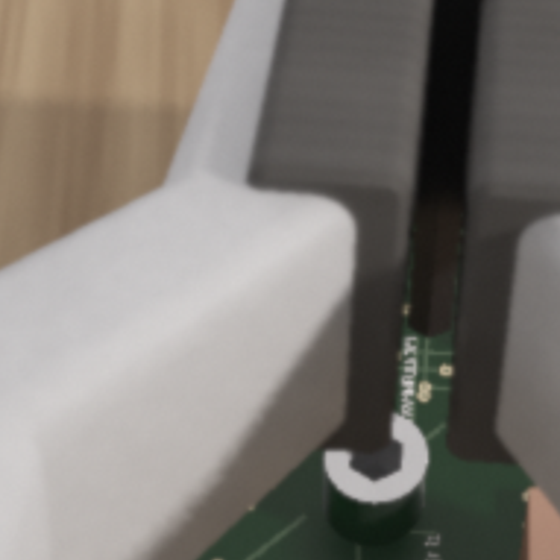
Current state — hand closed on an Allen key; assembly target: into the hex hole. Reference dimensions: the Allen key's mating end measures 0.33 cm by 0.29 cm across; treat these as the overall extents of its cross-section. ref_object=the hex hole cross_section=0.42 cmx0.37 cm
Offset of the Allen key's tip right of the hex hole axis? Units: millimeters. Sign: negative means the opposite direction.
+2.9
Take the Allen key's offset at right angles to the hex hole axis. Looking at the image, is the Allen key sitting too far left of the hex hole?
No
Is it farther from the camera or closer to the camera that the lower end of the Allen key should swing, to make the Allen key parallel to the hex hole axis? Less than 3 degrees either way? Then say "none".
none
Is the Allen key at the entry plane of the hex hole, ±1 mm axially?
no
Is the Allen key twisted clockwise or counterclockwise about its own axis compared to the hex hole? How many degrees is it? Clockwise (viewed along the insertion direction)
clockwise, 2 degrees
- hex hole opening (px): (376, 455)
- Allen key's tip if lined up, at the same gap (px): (387, 301)
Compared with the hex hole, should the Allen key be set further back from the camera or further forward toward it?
Further back
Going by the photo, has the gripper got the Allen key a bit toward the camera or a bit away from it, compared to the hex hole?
A bit toward the camera, 1.2 mm.
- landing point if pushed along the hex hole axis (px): (416, 473)
